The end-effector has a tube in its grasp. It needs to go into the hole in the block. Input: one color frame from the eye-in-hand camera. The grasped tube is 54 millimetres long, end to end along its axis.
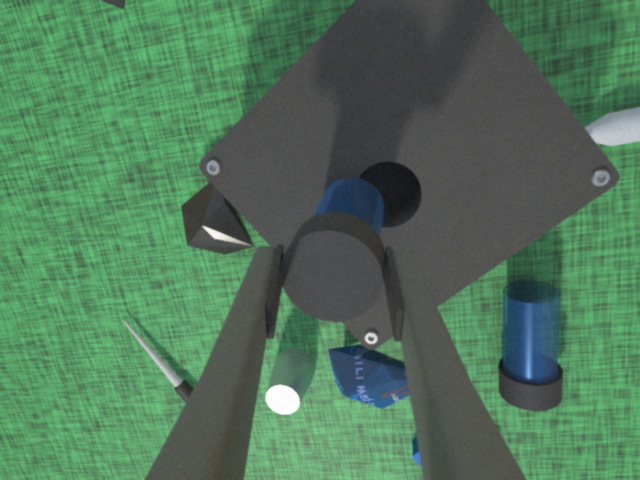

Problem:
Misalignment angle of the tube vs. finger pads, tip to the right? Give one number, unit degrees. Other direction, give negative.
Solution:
9

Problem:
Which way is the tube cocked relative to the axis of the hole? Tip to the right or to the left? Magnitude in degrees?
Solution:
0 deg

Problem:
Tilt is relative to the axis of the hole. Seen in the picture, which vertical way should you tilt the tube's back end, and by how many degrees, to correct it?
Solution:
Up, 6°

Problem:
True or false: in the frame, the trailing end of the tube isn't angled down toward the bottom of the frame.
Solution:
False

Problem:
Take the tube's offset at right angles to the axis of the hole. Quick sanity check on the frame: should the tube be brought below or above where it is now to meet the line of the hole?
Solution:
Above

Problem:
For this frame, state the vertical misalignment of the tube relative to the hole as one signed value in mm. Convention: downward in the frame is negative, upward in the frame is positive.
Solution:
-4.5 mm

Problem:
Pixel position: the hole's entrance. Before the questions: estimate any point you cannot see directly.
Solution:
(387, 195)

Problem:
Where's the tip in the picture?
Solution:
(352, 206)

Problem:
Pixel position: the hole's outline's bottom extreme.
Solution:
(385, 227)

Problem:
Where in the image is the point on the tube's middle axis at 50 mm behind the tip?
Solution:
(332, 270)

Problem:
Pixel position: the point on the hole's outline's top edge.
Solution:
(388, 161)

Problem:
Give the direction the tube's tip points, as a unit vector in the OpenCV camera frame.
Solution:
[0.17, -0.42, 0.89]

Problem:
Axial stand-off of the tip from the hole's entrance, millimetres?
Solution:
Can't tell exactly from nearly end-on: probably 0 to 11 mm. A side view would help.

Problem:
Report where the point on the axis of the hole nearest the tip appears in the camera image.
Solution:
(387, 196)

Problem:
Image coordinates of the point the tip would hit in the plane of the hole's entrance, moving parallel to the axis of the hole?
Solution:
(352, 205)

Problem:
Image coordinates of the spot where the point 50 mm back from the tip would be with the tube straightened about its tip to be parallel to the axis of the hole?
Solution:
(333, 253)
